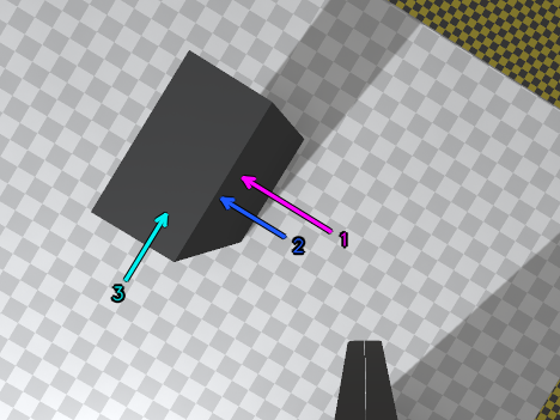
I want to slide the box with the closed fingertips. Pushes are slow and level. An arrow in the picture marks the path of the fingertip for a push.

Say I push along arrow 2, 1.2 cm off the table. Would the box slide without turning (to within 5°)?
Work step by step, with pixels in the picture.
The push goes from (284, 236) to (222, 198).
In the picture, it goes mostly left.
The center of mass is at (220, 167). Projected to the push's height, it's at (240, 173).
The push's line passes below the center of mass.
Pushing left, below the center of mass, turns it clockwise.
Answer: No.
